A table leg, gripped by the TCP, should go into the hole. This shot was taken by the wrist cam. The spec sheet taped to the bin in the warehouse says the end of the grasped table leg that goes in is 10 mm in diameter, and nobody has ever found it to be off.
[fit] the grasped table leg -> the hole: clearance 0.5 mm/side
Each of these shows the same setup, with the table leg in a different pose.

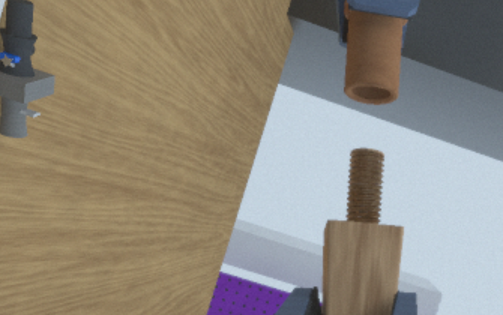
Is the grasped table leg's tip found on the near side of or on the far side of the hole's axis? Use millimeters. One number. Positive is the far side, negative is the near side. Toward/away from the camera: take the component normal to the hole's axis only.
0

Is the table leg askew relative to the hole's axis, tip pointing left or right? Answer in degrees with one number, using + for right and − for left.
0

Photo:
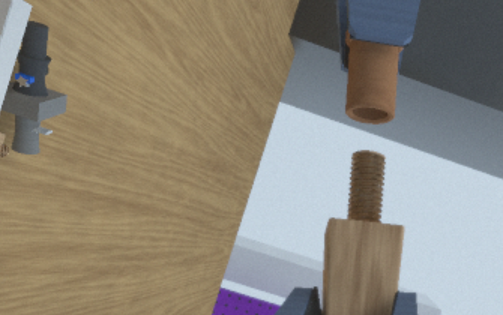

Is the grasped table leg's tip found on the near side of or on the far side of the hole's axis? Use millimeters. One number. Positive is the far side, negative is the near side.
-15

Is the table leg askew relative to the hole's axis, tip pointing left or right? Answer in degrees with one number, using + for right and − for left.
0
